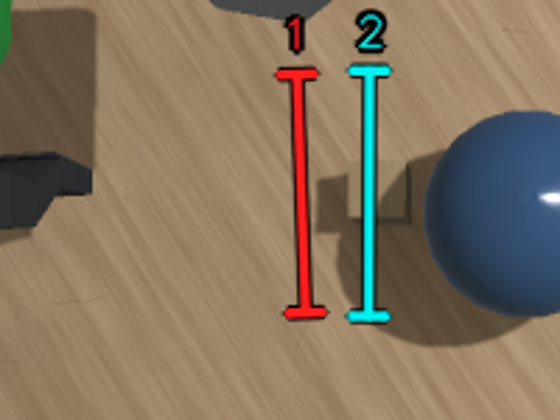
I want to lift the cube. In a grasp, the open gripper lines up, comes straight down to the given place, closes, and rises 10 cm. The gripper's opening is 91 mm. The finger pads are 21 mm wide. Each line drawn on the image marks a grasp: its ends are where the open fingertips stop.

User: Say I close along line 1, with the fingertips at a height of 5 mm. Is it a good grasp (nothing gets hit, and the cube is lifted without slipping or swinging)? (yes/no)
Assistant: no
